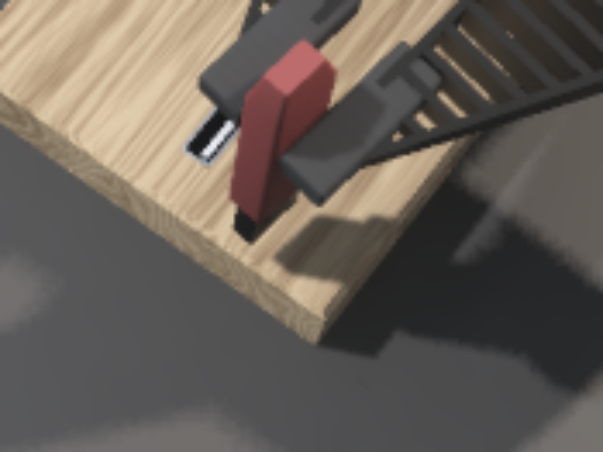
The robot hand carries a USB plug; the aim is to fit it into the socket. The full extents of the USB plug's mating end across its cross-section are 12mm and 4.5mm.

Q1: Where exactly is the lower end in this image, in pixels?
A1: [264, 215]
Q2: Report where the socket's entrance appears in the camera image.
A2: [217, 131]
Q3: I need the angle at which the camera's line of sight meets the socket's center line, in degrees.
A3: 26°
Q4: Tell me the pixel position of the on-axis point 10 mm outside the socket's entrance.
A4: [222, 106]
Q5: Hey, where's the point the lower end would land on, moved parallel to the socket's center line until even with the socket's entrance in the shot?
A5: [258, 235]
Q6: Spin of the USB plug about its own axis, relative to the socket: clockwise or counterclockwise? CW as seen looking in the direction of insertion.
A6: clockwise
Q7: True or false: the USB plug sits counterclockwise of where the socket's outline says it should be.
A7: False.
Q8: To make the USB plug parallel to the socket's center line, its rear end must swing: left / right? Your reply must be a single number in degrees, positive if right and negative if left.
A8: 2
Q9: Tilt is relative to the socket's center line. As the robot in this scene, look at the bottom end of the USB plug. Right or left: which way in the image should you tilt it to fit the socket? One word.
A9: left
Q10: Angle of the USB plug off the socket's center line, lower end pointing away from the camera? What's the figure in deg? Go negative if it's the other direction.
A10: -1
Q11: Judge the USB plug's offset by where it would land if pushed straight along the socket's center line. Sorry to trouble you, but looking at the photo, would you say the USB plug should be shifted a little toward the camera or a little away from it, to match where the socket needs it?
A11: away
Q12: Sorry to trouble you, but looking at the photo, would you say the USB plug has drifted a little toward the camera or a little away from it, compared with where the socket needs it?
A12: toward
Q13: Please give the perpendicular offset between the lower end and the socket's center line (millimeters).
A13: 21.1 mm
